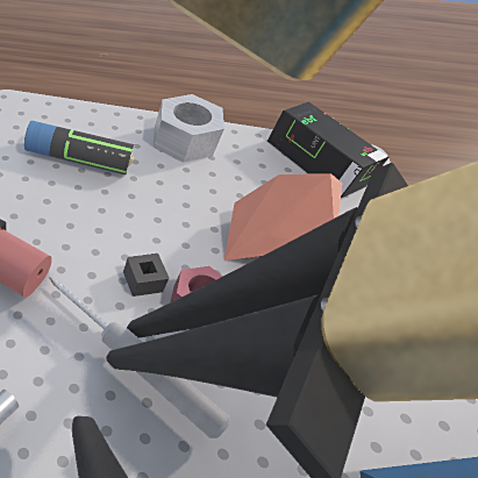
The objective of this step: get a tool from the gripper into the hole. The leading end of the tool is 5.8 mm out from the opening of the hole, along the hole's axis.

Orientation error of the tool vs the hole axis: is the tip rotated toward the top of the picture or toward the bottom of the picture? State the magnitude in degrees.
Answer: up, 10 degrees
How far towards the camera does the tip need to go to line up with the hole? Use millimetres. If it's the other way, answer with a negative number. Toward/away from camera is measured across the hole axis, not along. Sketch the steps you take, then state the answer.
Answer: Tip at [49, 277], hole at [40, 273]
Gap along the axis ≈ 5.8 mm
Pushed straight in, it lands at [39, 271]
Its miss has a component of 1.1 px nearer to the camera
Scale that way ≈ 0.66 px/mm
Offset = 1.1 / 0.66 = 1.7 mm
Final answer: -1.7
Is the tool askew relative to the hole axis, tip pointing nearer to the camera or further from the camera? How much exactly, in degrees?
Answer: further, 7 degrees
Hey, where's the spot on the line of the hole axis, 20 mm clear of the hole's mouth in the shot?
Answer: [74, 293]
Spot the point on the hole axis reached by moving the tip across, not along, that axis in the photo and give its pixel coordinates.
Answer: [49, 278]
